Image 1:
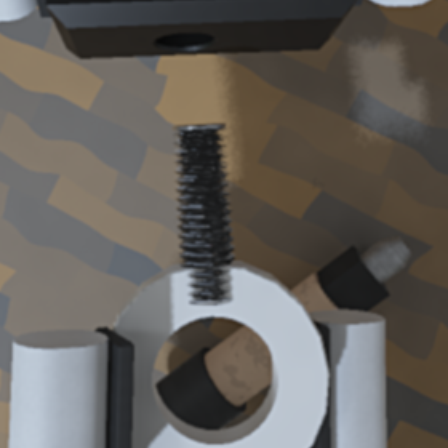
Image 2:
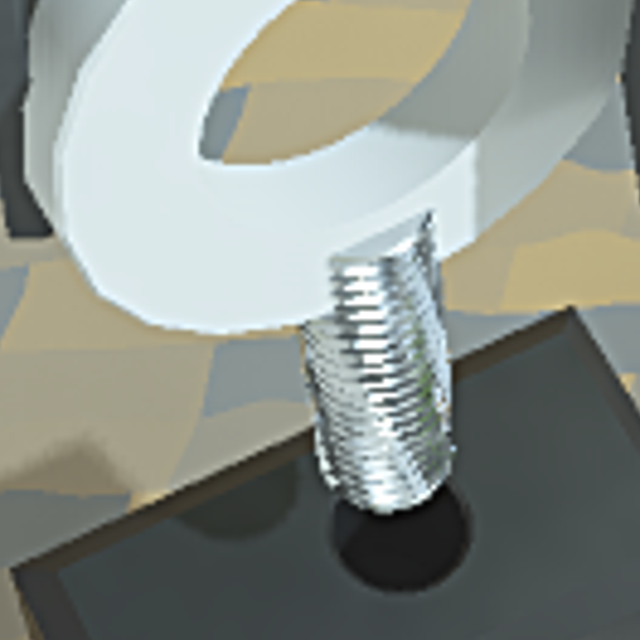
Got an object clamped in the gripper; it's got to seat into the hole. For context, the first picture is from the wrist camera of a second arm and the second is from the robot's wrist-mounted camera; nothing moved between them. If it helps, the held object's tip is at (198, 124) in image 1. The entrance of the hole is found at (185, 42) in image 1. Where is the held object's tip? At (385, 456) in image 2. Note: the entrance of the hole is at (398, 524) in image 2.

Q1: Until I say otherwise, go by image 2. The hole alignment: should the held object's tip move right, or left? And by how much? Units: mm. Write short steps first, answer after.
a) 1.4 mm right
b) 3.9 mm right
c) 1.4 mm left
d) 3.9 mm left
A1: Tip at (385, 456), hole at (398, 524)
Gap along the axis ≈ 12.1 mm
Pushed straight in, it lands at (376, 529)
Its miss has a component of 21.6 px left
Scale that way ≈ 15.88 px/mm
Offset = 21.6 / 15.88 = 1.4 mm
Answer: a
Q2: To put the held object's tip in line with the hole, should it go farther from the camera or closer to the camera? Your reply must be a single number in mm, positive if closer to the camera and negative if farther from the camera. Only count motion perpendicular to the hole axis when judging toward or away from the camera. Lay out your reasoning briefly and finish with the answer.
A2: Image 2: tip at (385, 456), hole at (398, 524)
Image 1: tip at (198, 124), hole at (185, 42)
Let g be the gap along the axis, d the offset away from image 2's camera, and s the offset to the right in image 2
s ≈ -1.4 mm
In image 2 it looks 3.8 mm out along the axis: 0.36 g + 0.93 d + 0.01 s = 3.8
In image 1 it looks 11.7 mm out along the axis: 0.96 g + 0.23 d - 0.17 s = 11.7
Solving: g = 12.1 mm, d = -0.6 mm
Answer: -0.6
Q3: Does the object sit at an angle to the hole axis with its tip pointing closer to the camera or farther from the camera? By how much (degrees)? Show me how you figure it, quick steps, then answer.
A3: If it were straight, the object would be seen about 23° from end-on
It's seen about 32° from end-on
Its rear end leans 32 - 23 = 9° farther from the camera, so its tip points closer to the camera
Answer: closer, 9°
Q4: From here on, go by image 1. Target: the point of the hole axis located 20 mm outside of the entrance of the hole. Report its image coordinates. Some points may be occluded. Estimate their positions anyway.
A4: (191, 181)
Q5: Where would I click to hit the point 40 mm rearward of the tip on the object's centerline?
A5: (216, 416)
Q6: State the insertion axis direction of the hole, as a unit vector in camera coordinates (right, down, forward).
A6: [-0.04, -0.97, 0.26]
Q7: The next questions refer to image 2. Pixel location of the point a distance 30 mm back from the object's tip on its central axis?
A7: (349, 123)
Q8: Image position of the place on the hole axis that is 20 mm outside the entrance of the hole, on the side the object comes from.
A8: (418, 394)
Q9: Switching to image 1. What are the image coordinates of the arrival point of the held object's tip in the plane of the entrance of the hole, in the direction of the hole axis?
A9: (194, 42)
